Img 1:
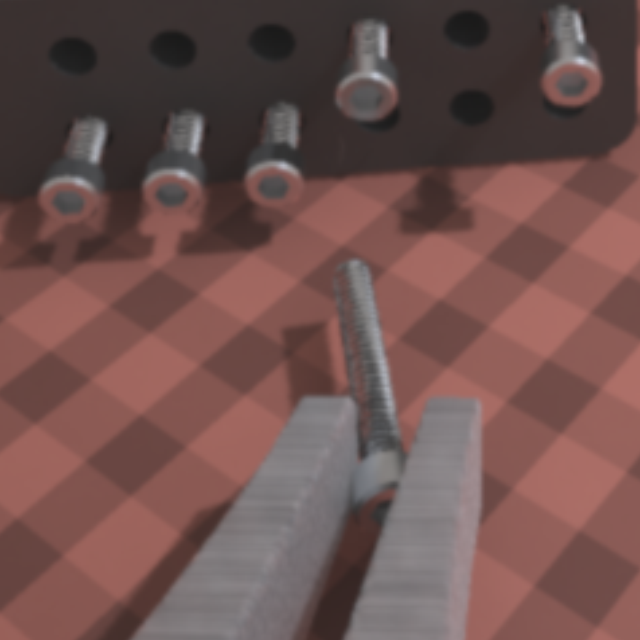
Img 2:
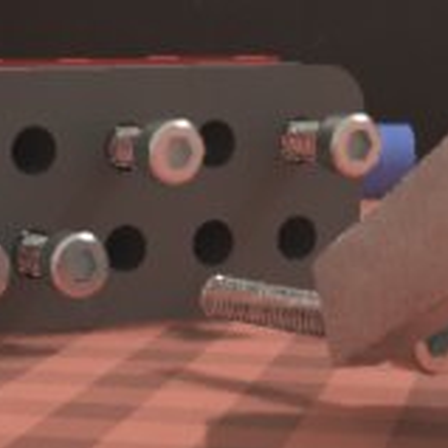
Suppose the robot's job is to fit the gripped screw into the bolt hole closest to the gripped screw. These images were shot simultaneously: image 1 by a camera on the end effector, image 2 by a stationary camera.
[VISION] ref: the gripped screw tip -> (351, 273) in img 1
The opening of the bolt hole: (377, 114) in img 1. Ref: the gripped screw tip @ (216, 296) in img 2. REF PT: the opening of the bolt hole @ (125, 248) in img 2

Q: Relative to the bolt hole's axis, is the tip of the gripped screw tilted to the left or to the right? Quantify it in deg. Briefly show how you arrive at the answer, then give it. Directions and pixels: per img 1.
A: Tip at (351, 273)
30 mm back along its center line: (384, 471)
If it were straight, that would be at (340, 476)
The difference has a component of 43.9 px to the right
At about 9.44 px/mm, that's 43.9 / 9.44 = 4.7 mm
Its tail end leans asin(4.7 / 30) = 9° that way, so its tip points to the left
Answer: left, 9°
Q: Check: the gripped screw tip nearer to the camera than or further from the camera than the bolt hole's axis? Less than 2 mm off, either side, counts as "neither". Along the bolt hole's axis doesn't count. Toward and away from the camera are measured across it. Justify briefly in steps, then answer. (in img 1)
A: Img 1: tip at (351, 273), bolt hole at (377, 114)
Img 2: tip at (216, 296), bolt hole at (125, 248)
Let g be the gap along the axis, d the offset away from img 1's camera, and s the offset to the right in img 1
s ≈ -2.3 mm
In img 1 it looks 19.4 mm out along the axis: 0.61 g + 0.79 d + 0.01 s = 19.4
In img 2 it looks 3.2 mm across the axis (down is positive): 0.99 d - 0.12 s = 3.2
Solving: g = 28.0 mm, d = 3.0 mm
Answer: further
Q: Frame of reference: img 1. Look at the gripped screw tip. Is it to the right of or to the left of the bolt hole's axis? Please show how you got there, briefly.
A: Tip at (351, 273), bolt hole at (377, 114)
Gap along the axis ≈ 27.8 mm
Pushed straight in, it lands at (359, 131)
Its miss has a component of 16.5 px to the left
Scale that way ≈ 7.19 px/mm
Offset = 16.5 / 7.19 = 2.3 mm
Answer: left
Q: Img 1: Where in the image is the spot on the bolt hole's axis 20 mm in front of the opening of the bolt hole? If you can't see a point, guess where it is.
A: (373, 212)
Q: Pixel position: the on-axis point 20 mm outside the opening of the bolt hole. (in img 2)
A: (202, 265)
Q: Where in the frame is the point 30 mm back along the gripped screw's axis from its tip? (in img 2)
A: (402, 331)
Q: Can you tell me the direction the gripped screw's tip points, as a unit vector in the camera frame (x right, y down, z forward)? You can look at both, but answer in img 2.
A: [-0.53, -0.18, 0.83]
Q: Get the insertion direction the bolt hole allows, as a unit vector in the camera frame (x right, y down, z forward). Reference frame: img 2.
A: [-0.39, -0.19, 0.90]
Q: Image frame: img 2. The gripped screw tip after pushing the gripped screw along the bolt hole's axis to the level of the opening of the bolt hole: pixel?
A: (107, 270)
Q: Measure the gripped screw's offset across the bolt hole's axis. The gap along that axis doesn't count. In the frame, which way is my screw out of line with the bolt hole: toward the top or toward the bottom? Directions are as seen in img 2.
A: bottom
